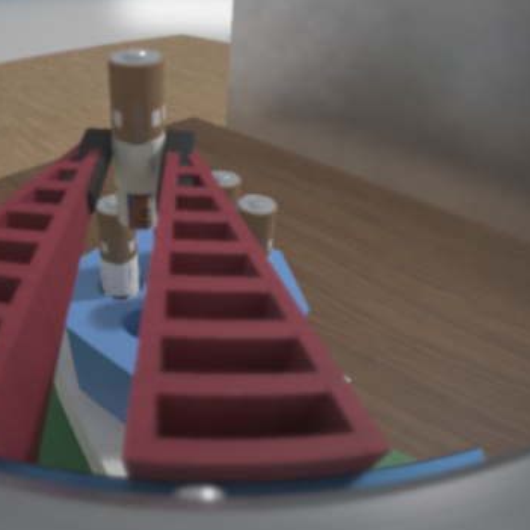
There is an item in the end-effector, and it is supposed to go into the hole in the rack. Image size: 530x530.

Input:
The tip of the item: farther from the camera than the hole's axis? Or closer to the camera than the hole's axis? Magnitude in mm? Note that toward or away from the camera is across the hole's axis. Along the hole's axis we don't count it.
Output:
farther, 1 mm
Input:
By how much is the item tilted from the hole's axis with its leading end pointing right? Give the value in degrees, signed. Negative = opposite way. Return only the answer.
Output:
1
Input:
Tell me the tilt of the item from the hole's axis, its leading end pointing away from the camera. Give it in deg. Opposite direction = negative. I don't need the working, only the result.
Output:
6
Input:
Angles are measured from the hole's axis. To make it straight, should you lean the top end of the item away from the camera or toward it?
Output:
away
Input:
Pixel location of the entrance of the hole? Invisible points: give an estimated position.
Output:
(144, 320)
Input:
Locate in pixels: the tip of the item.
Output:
(141, 216)
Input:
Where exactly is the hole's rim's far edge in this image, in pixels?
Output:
(144, 305)
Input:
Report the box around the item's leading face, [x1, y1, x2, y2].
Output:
[118, 202, 164, 231]
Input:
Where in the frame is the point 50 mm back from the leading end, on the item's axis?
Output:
(136, 56)
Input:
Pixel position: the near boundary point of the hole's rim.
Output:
(145, 336)
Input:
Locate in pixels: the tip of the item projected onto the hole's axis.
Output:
(141, 217)
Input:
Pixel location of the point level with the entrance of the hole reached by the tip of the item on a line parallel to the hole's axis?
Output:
(144, 319)
